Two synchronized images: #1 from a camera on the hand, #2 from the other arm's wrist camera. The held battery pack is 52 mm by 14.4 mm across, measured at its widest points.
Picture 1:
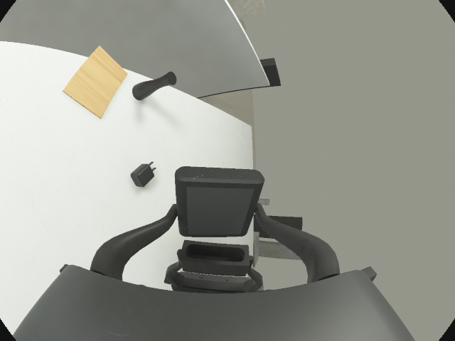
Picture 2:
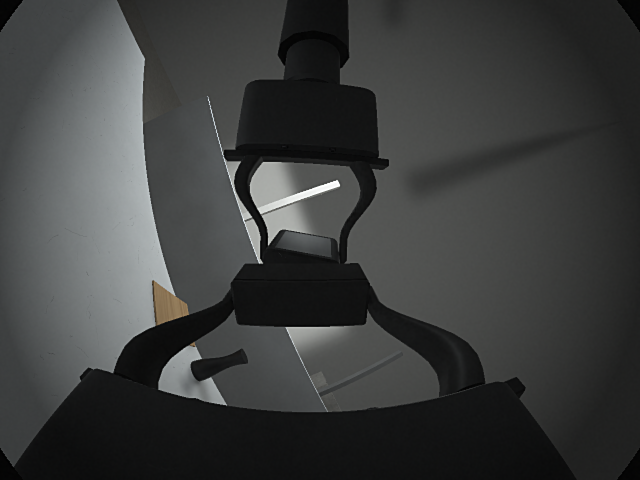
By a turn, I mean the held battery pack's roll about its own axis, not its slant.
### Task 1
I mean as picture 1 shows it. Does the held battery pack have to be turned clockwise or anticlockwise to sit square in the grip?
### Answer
Clockwise

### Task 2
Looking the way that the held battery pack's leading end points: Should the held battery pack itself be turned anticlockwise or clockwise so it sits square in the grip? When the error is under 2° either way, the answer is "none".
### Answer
Clockwise

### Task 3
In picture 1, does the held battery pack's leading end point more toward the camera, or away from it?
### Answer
Away

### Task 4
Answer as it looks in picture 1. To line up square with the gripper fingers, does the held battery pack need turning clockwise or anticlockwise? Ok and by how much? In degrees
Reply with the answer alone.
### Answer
Clockwise, 6°

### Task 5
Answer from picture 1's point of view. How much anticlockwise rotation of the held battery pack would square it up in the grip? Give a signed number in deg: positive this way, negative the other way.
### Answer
-6
